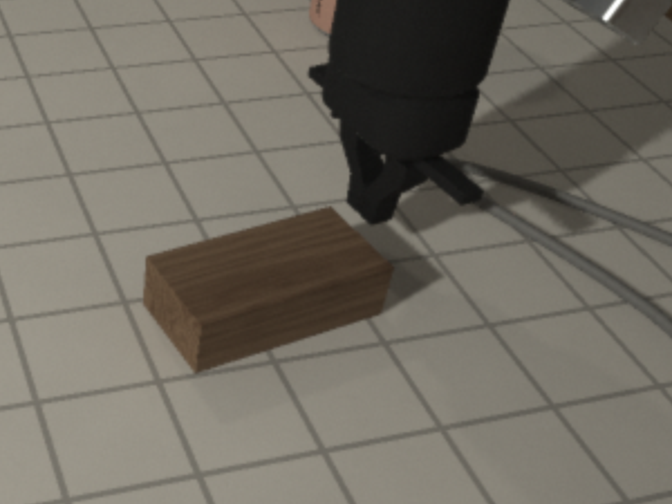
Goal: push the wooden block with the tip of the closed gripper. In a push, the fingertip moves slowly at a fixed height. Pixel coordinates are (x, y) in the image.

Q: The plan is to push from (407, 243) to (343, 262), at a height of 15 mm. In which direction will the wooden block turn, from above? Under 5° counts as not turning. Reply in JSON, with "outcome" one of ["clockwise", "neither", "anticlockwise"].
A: {"outcome": "neither"}
